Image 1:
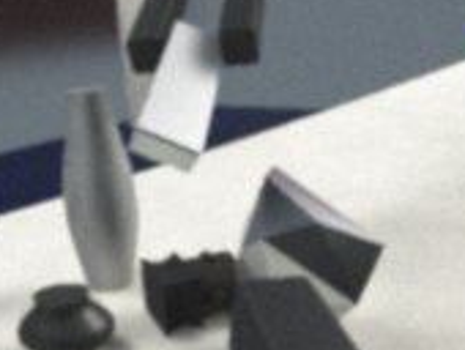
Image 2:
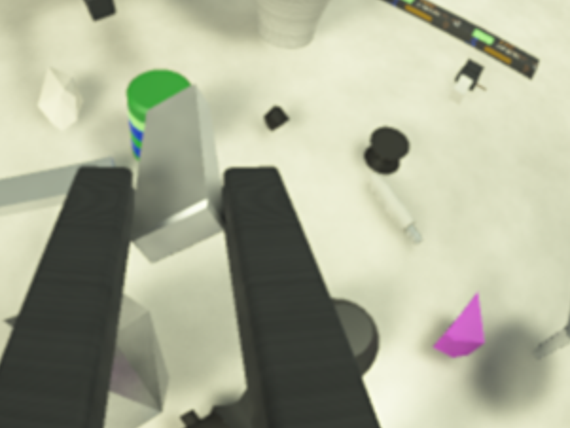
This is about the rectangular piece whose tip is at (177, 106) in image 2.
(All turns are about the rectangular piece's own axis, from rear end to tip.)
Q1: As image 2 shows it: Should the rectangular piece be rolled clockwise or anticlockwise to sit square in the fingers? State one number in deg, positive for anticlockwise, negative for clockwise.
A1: -31.6

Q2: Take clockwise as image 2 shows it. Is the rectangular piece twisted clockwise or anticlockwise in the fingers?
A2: Anticlockwise
